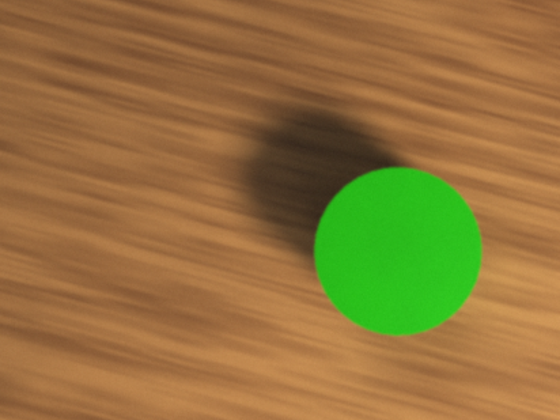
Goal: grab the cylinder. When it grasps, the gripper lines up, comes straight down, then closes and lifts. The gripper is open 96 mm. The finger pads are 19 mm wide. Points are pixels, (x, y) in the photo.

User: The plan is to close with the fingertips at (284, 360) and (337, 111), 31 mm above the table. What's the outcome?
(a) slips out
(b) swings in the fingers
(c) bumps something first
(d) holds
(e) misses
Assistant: a
